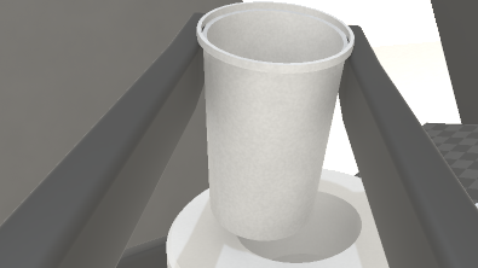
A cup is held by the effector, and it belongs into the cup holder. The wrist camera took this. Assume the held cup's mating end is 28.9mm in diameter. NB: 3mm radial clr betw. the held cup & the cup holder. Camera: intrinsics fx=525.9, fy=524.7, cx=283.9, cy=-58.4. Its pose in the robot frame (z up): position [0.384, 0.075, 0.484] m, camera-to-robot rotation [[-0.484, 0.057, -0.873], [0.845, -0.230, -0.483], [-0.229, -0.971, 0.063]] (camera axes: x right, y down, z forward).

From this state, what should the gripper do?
Tilt the cup's back end 6 degrees left and 11 degrees away from the camera, pivoting on its tip. Move the cup 10 mm right. Then slide it straight in.
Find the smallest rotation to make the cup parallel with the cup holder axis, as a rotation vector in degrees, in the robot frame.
[11, -6, 1]
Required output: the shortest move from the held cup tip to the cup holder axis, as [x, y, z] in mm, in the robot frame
[-4.6, 8.5, -1.9]
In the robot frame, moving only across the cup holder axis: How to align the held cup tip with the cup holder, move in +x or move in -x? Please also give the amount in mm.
-x, 5 mm
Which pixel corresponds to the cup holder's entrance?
(298, 222)
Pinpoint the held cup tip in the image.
(262, 199)
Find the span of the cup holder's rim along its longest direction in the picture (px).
126 px
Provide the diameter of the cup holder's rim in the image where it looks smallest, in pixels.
73 px
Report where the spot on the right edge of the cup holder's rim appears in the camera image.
(360, 218)
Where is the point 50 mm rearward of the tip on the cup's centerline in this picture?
(275, 33)
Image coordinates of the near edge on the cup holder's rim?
(302, 262)
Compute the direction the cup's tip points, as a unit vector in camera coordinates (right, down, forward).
[-0.08, 0.97, 0.23]
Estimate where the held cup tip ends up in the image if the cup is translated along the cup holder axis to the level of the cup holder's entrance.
(263, 222)
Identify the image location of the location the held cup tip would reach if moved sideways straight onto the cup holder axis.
(297, 198)
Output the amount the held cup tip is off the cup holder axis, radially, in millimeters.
10 mm
